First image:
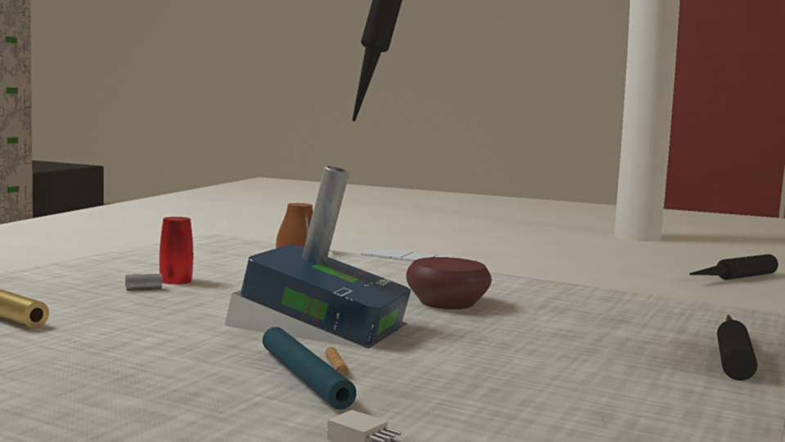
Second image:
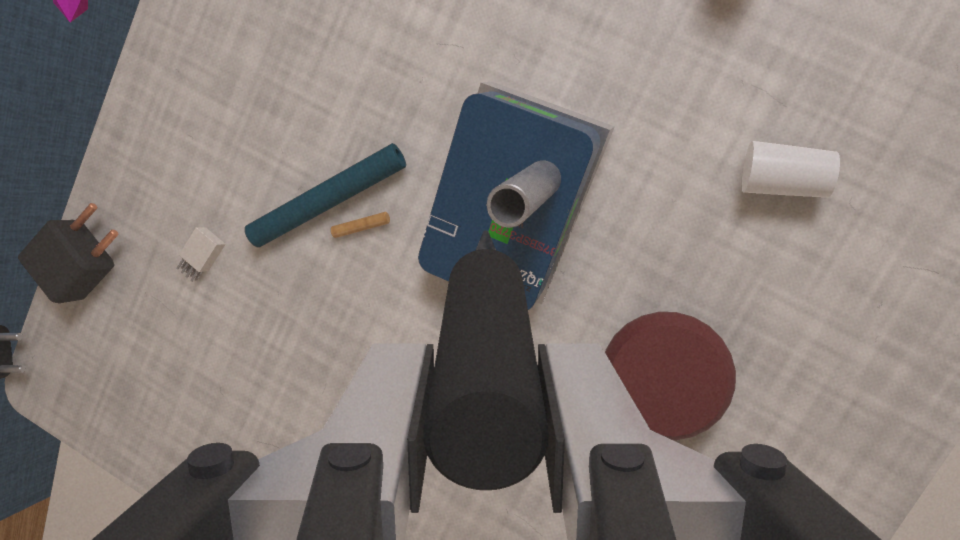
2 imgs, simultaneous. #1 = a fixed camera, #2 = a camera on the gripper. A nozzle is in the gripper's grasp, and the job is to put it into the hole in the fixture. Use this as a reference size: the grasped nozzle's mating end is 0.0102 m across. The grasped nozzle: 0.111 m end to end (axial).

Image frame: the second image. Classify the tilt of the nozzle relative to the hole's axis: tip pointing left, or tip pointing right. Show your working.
Tip at (485, 233)
50 mm back along its center line: (485, 290)
If it were straight, that would be at (421, 287)
The difference has a component of 61.8 px right
At about 4.21 px/mm, that's 61.8 / 4.21 = 14.7 mm
Its tail end leans asin(14.7 / 50) = 17° that way, so its tip points left
Answer: left

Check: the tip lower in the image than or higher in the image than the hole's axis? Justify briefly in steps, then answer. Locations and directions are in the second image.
Tip at (485, 233), hole at (507, 206)
Gap along the axis ≈ 29.5 mm
Pushed straight in, it lands at (511, 212)
Its miss has a component of 6.5 px down in the image
Scale that way ≈ 2.9 px/mm
Offset = 6.5 / 2.9 = 2.2 mm
Answer: lower

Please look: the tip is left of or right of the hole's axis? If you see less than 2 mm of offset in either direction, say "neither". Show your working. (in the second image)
Tip at (485, 233), hole at (507, 206)
Gap along the axis ≈ 29.5 mm
Pushed straight in, it lands at (511, 212)
Its miss has a component of 3.9 px right
Scale that way ≈ 2.87 px/mm
Offset = 3.9 / 2.87 = 1.4 mm
Answer: neither
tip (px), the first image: (353, 121)
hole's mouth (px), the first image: (337, 169)
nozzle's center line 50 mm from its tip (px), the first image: (376, 39)
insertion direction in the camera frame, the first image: [-0.26, 0.94, 0.22]
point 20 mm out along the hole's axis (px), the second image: (490, 219)
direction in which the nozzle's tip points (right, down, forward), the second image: [0.01, -0.30, 0.95]
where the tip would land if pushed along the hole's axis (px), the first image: (341, 169)

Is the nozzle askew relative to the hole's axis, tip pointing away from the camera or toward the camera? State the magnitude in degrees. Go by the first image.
toward, 17°

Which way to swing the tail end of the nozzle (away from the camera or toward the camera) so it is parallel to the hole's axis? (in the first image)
toward

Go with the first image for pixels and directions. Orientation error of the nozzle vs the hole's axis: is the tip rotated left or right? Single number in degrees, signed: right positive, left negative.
-1

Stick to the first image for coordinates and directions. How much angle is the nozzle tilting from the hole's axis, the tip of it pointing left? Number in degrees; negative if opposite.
1
